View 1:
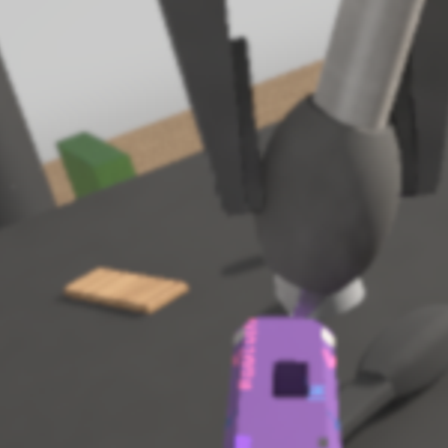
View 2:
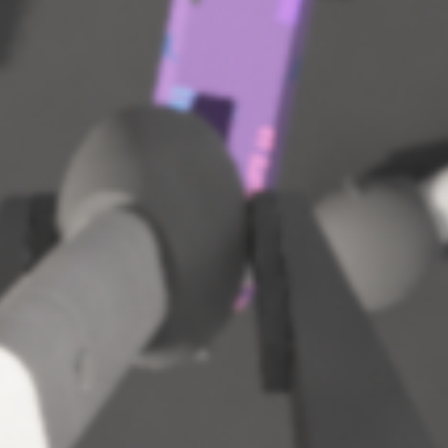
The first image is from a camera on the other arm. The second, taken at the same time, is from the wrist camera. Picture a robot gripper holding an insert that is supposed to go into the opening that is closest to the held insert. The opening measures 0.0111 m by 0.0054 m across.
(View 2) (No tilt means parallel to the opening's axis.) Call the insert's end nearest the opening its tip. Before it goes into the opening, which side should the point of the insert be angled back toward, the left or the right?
It should be angled back toward the left.
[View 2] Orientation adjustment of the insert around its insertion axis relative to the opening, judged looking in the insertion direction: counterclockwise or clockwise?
clockwise
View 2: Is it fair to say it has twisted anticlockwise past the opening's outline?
Yes
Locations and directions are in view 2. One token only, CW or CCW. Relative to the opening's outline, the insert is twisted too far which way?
CCW
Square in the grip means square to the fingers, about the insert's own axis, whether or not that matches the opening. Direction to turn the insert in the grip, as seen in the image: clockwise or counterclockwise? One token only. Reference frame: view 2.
clockwise
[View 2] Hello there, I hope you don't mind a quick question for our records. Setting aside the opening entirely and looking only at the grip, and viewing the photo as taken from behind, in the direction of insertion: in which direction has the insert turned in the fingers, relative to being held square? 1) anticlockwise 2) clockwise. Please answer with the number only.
1
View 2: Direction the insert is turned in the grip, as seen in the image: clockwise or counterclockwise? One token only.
counterclockwise
